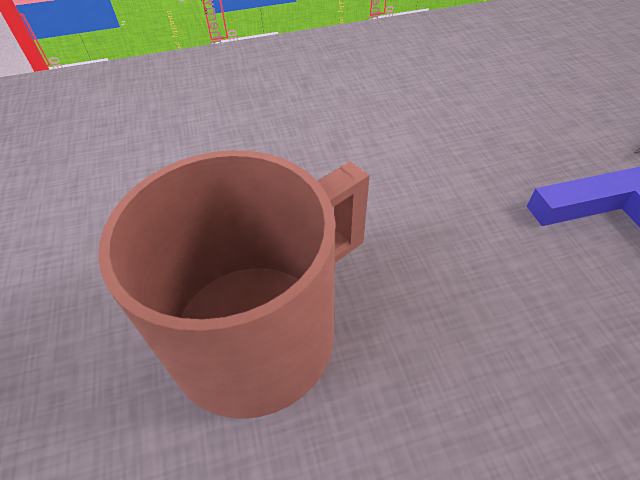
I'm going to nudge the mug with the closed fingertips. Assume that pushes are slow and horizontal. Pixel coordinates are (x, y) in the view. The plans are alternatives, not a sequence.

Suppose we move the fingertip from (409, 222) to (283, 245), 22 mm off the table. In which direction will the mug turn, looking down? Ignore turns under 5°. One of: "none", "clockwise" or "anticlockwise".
anticlockwise

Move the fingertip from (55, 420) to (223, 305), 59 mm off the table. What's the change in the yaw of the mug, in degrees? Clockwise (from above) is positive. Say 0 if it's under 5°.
-19
